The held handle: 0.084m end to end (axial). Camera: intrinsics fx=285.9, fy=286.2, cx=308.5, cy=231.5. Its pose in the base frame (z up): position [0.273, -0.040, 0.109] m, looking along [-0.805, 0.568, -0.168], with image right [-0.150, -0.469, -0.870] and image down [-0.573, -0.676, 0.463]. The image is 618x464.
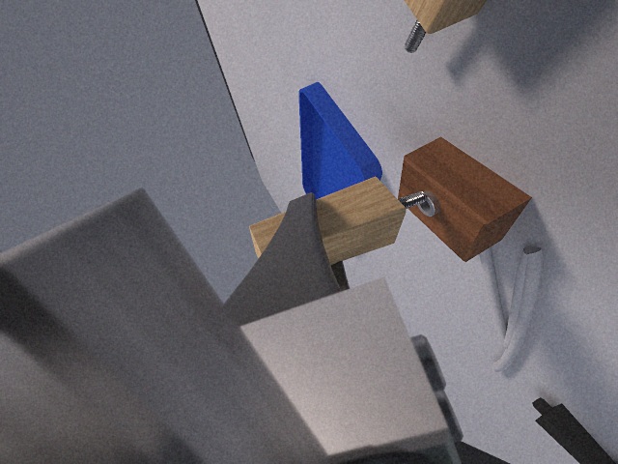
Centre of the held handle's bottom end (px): (422, 196)
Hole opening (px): (424, 205)
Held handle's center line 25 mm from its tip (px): (379, 212)
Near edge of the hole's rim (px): (428, 203)
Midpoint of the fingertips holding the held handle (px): (316, 230)
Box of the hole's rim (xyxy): [419, 199, 430, 212]
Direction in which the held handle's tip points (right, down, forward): [0.91, -0.33, 0.27]
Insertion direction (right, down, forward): [0.87, -0.46, 0.17]

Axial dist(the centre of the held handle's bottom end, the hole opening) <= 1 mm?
Yes
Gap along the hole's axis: 1 mm
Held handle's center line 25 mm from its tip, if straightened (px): (379, 219)
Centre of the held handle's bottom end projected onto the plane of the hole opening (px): (423, 196)

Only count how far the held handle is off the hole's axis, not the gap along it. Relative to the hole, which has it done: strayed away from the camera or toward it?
toward

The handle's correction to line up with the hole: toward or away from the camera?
Away

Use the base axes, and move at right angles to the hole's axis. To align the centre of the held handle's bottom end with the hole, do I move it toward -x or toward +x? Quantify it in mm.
5 mm -x

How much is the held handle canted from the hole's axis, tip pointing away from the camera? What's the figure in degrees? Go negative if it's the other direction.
7

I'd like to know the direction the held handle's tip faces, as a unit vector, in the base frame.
[-0.16, -0.05, -0.99]

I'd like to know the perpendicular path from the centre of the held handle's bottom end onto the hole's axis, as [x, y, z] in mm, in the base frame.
[-4.8, -2.5, 0.0]

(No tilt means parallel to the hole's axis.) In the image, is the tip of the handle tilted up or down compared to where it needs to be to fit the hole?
down

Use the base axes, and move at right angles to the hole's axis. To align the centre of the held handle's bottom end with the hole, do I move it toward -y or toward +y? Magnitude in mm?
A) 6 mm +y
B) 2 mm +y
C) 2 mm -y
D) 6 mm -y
C

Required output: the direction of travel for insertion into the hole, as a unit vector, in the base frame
[0.00, 0.00, -1.00]
